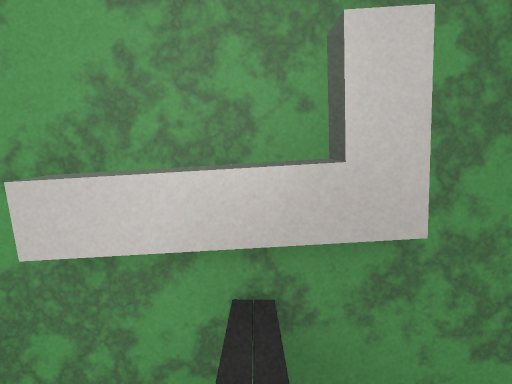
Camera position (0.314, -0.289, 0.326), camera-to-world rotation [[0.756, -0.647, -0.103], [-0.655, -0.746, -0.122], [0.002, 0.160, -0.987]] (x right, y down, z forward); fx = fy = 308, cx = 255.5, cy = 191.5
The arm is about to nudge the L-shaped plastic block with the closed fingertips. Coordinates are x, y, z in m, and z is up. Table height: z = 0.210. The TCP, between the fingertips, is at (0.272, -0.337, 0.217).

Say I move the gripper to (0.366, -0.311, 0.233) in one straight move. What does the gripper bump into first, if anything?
The L-shaped plastic block

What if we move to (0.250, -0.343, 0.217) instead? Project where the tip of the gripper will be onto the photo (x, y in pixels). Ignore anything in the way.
(222, 357)
